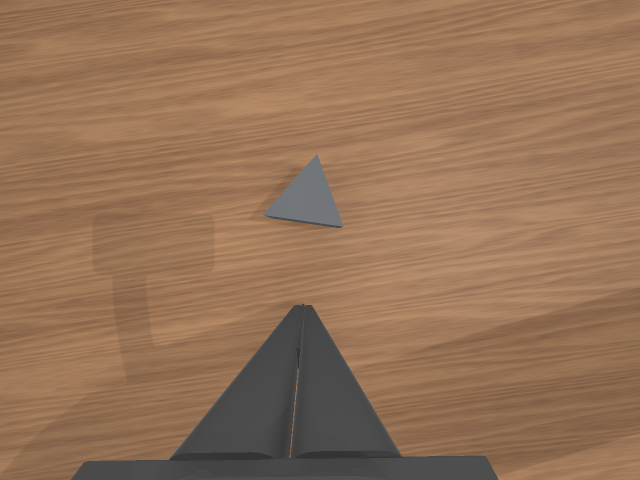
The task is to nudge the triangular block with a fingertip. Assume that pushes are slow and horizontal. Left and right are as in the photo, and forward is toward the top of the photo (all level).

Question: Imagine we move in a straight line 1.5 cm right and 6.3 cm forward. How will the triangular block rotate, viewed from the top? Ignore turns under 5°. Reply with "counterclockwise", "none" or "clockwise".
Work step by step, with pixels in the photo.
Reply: The push goes from (303, 313) to (332, 193).
In the photo, it goes mostly up.
The center of mass is at (309, 202).
The push's line passes right of the center of mass.
Pushing up, right of the center of mass, turns it counterclockwise.
Answer: counterclockwise
